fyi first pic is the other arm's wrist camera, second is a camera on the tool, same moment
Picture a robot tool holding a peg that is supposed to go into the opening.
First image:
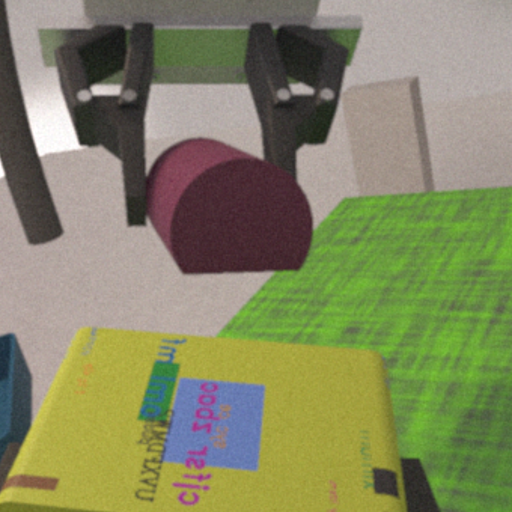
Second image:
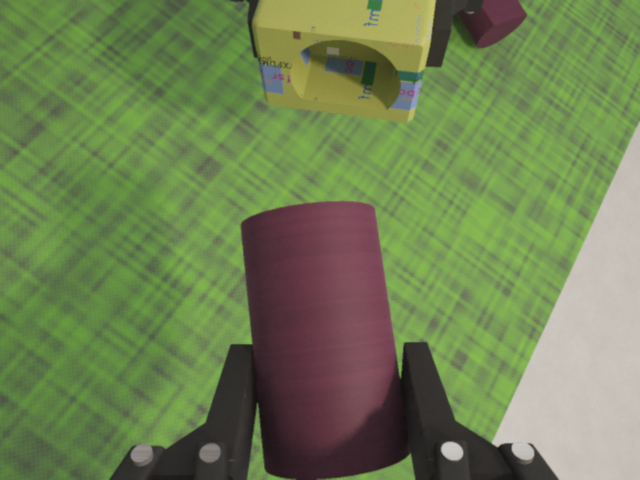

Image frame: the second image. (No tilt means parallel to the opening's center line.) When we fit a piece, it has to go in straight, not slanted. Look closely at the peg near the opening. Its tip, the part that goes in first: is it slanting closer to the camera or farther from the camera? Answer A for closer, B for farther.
A
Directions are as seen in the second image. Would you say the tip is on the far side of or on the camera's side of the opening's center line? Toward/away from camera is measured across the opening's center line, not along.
camera's side
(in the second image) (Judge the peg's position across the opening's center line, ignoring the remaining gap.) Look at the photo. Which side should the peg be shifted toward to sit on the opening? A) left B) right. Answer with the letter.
B
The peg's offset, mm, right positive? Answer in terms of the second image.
-2.6 mm
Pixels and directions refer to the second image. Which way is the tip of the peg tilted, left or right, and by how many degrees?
Left, 19 degrees
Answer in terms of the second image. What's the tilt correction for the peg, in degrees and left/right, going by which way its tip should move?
19° right
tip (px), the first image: (242, 232)
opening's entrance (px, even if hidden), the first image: (211, 426)
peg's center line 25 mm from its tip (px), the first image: (224, 216)
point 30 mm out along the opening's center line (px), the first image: (225, 346)
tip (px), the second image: (308, 218)
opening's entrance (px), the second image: (344, 83)
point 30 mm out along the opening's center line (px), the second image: (331, 147)
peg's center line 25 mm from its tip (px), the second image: (318, 301)
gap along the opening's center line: 66.1 mm
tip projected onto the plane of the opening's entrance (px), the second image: (343, 56)
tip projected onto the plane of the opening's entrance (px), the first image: (217, 375)
